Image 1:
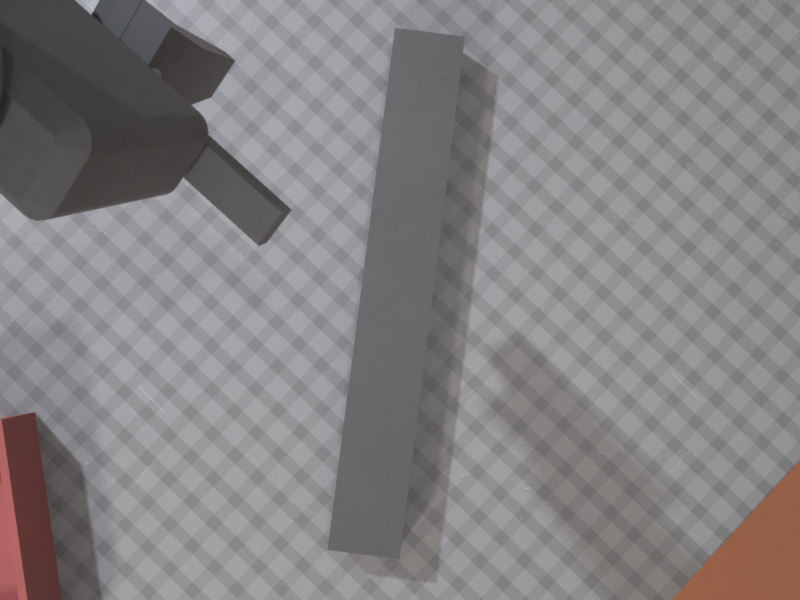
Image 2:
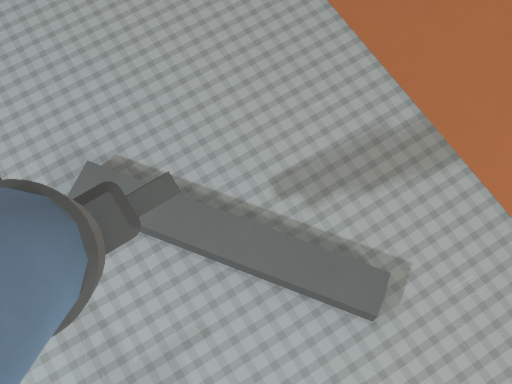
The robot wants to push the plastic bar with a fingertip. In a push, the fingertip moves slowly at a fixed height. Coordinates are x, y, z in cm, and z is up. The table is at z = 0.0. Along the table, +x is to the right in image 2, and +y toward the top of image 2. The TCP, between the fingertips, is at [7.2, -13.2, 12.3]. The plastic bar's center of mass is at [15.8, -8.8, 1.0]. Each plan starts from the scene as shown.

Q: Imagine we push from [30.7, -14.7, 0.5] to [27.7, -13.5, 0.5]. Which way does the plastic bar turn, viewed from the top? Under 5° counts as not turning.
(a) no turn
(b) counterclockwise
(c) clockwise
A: a

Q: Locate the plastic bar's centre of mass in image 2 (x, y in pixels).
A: [224, 238]

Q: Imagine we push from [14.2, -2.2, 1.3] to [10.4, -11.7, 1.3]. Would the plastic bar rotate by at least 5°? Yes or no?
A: Yes

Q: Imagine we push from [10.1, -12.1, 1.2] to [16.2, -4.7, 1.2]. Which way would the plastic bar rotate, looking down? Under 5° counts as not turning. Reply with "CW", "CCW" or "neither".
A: CW

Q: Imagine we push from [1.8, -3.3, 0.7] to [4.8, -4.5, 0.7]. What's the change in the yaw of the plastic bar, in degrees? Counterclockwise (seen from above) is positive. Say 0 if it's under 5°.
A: 0
